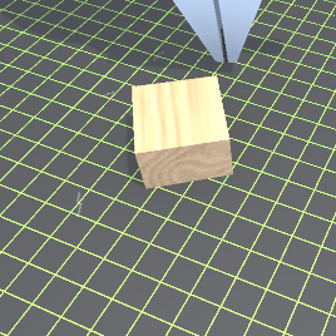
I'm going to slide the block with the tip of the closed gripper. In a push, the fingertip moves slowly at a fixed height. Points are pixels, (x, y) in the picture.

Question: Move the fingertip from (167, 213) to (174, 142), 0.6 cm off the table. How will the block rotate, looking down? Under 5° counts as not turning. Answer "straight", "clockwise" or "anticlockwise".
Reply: clockwise
